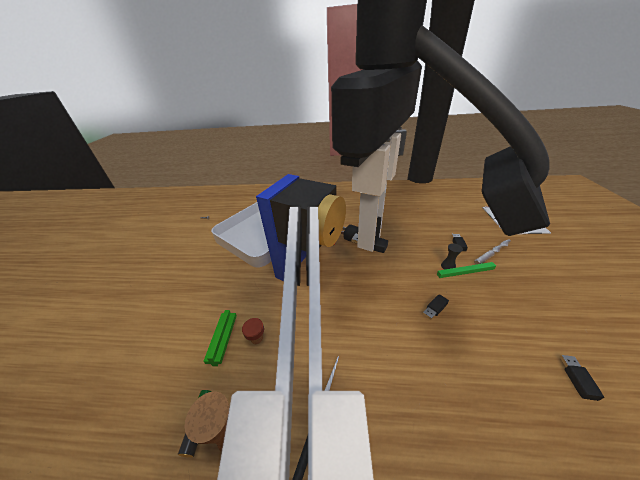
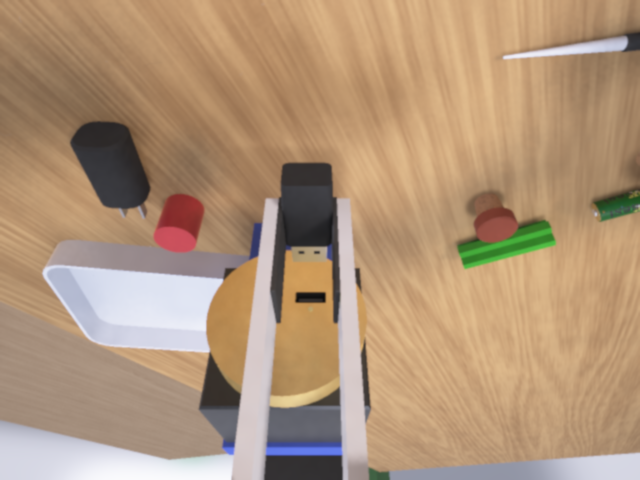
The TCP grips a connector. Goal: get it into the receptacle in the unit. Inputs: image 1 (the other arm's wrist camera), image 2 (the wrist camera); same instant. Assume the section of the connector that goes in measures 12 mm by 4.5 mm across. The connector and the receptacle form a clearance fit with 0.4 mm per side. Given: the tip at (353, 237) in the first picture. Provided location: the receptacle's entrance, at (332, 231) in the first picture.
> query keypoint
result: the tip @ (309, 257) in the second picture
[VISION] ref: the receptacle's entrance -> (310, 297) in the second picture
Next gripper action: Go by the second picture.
It's lined up and straight, so slide it straight in.

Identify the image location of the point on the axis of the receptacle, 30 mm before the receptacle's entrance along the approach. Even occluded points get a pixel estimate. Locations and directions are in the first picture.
(354, 237)

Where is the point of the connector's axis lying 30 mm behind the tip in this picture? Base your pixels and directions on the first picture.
(378, 244)

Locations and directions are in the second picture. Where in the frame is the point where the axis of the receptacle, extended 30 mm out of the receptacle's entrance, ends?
(309, 253)

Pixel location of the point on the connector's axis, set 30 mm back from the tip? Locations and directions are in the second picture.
(307, 196)

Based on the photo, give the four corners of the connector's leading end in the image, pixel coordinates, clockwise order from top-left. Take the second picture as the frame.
(293, 252), (326, 252), (326, 262), (292, 262)

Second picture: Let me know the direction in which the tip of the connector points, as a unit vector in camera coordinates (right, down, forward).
[0.00, 0.63, 0.78]

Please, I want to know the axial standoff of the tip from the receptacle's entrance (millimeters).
28.3 mm

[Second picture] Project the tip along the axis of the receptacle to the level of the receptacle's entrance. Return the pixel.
(311, 297)

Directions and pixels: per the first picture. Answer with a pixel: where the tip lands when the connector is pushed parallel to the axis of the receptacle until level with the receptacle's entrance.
(332, 231)
